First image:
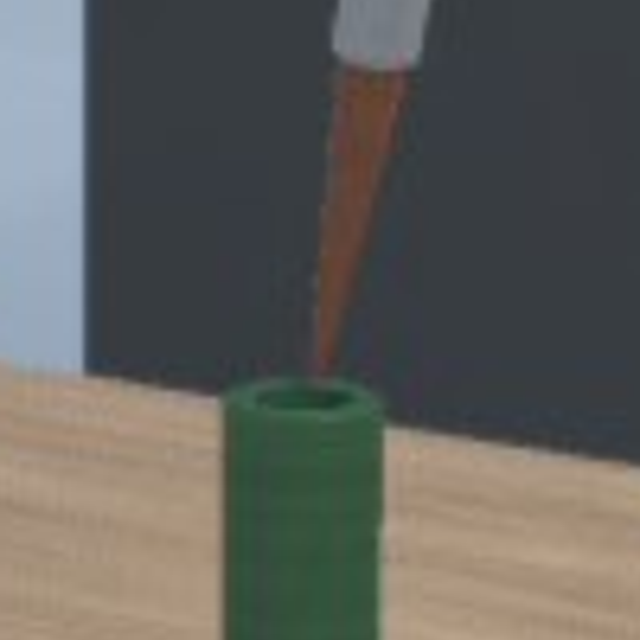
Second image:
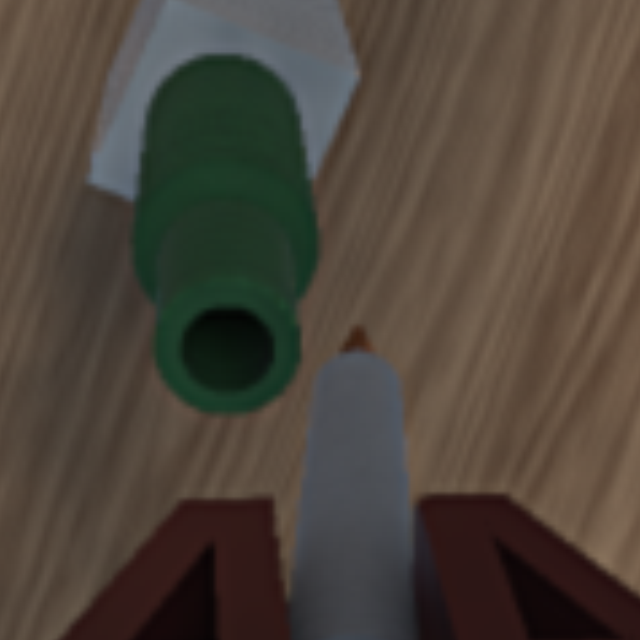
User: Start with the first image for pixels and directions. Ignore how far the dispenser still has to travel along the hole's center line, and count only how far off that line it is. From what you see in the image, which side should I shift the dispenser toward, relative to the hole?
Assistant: The left

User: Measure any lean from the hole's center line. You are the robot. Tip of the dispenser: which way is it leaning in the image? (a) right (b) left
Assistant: b

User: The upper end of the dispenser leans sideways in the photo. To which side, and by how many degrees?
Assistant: Right, 9°

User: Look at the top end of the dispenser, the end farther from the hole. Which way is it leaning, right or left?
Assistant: Right

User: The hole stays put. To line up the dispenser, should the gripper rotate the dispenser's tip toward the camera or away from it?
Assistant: Rotate the tip 2° away from the camera.

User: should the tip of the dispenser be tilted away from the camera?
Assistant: yes

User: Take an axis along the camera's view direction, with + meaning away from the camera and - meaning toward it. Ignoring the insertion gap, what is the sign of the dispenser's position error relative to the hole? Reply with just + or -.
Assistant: -

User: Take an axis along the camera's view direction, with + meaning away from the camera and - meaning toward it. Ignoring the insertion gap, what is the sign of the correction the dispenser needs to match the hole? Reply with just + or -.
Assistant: +

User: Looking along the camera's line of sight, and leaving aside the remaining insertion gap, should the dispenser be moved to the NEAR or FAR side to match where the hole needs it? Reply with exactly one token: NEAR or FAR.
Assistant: FAR
